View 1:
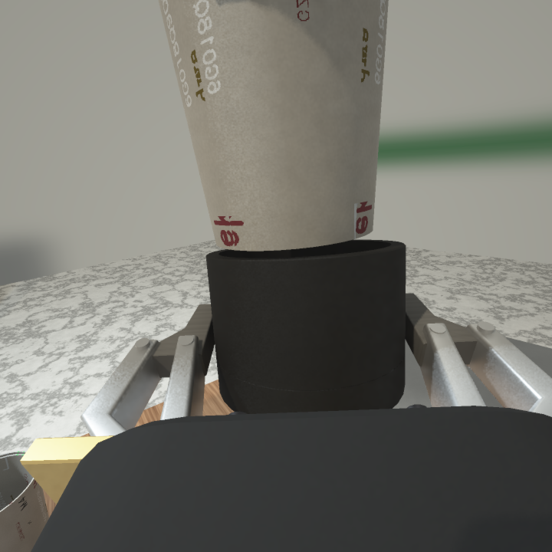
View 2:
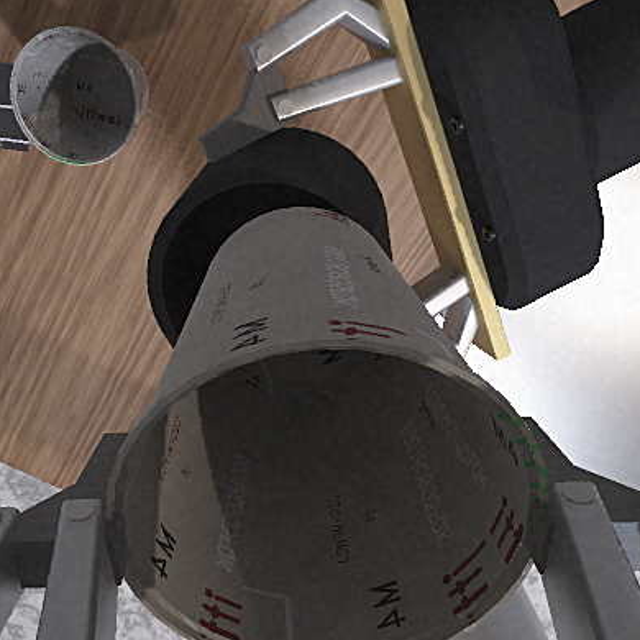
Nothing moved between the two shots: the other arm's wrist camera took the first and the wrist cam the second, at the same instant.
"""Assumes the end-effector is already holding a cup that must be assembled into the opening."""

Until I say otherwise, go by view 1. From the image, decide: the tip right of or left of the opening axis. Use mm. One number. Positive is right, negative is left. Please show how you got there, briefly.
Tip at (292, 233), opening at (302, 247)
Gap along the axis ≈ 5.6 mm
Pushed straight in, it lands at (293, 249)
Its miss has a component of 9.0 px left
Scale that way ≈ 2.77 px/mm
Offset = 9.0 / 2.77 = 3.2 mm
Answer: -3.2
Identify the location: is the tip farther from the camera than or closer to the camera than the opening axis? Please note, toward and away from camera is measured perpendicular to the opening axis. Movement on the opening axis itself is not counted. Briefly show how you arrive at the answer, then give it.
View 1: tip at (292, 233), opening at (302, 247)
View 2: tip at (298, 301), opening at (267, 292)
Let g be the gap along the axis, d the offset away from view 1's camera, and s the offset to the right in view 1
s ≈ -3.3 mm
In view 1 it looks 4.8 mm out along the axis: 1.0 g + 0.08 d = 4.8
In view 2 it looks 9.0 mm across the axis (right is positive): -0.81 d - 0.59 s = 9.0
Solving: g = 5.5 mm, d = -8.7 mm
Answer: Closer
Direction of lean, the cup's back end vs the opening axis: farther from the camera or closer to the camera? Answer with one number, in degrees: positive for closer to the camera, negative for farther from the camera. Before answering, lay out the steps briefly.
Tip at (292, 233)
50 mm back along its center line: (278, 69)
If it were straight, that would be at (284, 76)
The difference has a component of 8.9 px closer to the camera
At about 1.54 px/mm, that's 8.9 / 1.54 = 5.8 mm
Its back end leans asin(5.8 / 50) = 7° that way, so its tip points farther from the camera
Answer: 7
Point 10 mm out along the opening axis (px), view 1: (301, 220)
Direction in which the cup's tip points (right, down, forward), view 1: [0.10, 0.96, 0.28]
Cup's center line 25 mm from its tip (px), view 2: (303, 342)
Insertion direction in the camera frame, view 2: [0.14, -0.52, 0.84]
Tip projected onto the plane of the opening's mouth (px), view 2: (300, 293)
